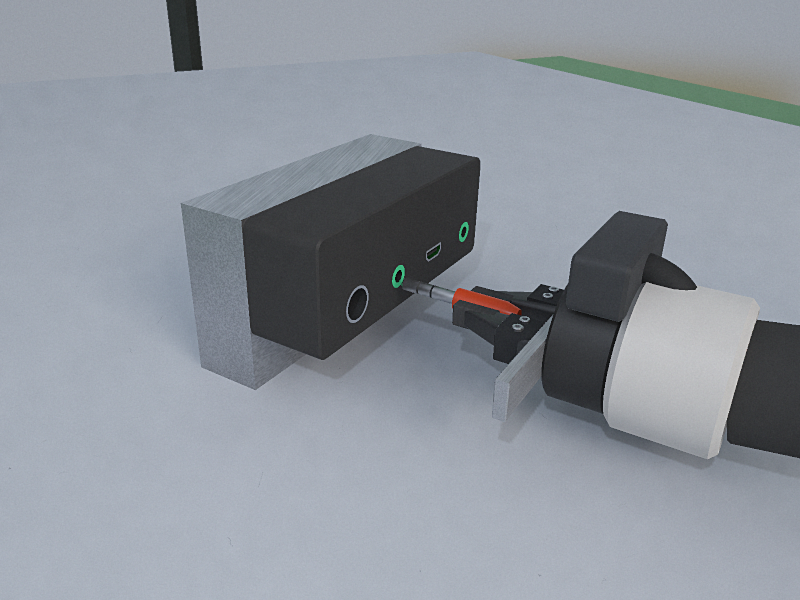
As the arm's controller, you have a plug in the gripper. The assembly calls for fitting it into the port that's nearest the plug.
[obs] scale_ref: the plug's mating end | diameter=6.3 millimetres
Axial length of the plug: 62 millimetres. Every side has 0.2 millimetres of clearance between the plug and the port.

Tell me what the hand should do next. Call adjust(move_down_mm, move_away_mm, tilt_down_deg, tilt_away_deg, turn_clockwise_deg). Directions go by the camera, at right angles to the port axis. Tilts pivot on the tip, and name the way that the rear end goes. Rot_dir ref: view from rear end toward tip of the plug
adjust(-2.5, 1.0, 0, 0, 0)
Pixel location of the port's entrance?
(398, 276)
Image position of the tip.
(403, 283)
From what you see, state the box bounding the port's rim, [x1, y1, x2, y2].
[395, 269, 401, 282]
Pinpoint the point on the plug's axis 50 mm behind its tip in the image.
(494, 309)
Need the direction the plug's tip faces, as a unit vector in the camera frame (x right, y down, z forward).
[-0.85, -0.26, 0.45]
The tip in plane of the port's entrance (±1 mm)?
No
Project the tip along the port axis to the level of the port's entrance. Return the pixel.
(396, 280)
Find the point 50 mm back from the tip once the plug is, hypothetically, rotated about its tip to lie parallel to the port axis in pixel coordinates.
(494, 309)
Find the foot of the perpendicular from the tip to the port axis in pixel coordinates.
(406, 278)
